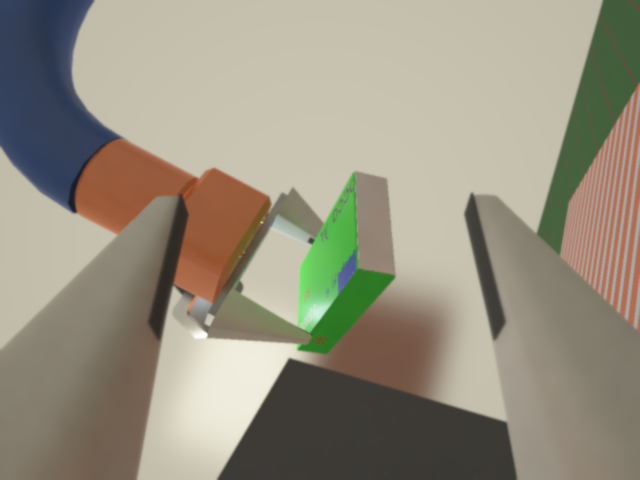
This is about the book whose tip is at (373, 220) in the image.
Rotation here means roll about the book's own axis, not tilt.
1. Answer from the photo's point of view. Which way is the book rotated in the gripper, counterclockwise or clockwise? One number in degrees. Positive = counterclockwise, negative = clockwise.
21
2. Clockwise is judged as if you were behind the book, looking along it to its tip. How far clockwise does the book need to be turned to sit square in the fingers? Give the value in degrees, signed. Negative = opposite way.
-21
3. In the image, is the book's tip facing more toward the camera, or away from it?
toward
